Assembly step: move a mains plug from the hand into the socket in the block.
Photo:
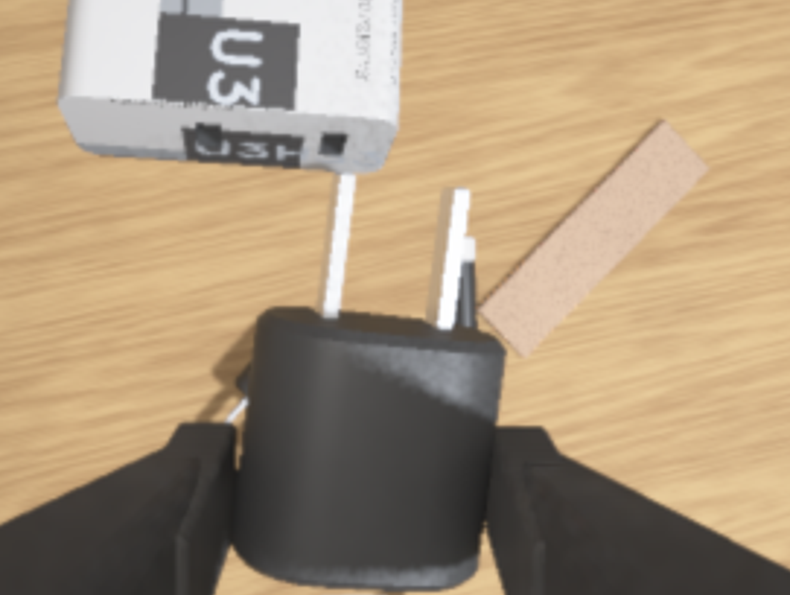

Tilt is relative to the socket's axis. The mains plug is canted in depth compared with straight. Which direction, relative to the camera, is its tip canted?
Toward the camera
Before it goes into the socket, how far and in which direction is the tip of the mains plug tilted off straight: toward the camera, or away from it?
16° toward the camera
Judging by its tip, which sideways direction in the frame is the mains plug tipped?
Right
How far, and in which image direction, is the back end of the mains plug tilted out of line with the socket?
4° to the left
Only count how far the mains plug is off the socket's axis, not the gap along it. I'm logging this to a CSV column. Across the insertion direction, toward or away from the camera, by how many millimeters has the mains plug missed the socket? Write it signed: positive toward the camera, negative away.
-7.3
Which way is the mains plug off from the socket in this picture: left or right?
right
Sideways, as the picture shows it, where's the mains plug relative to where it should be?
Too far right
